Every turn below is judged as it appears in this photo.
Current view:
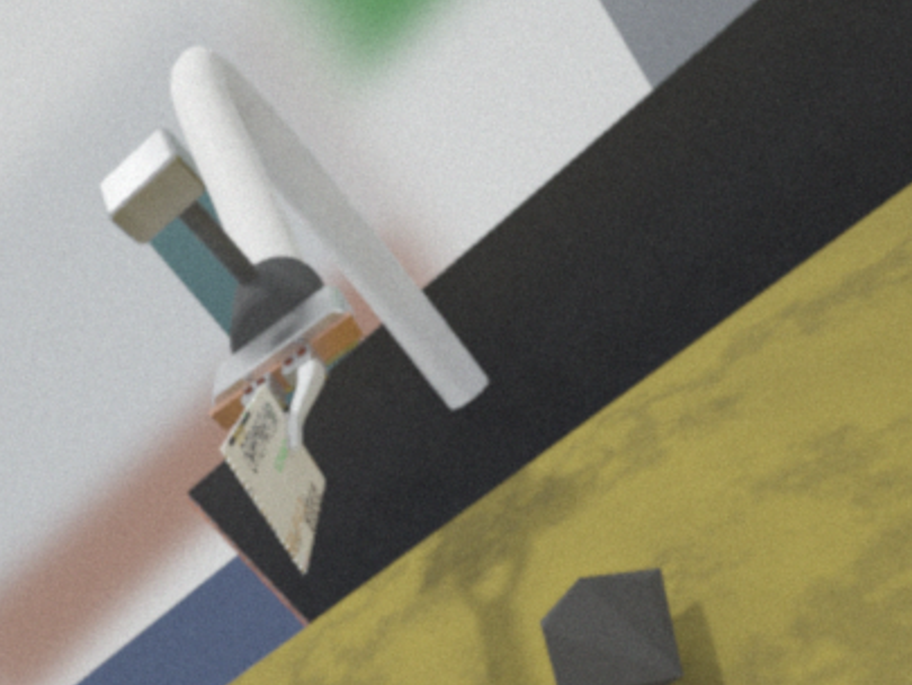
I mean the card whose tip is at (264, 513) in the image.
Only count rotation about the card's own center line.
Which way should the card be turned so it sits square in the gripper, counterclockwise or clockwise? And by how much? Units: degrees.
Counterclockwise, 4.4°
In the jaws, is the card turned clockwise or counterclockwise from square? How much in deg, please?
Clockwise, 4.4°
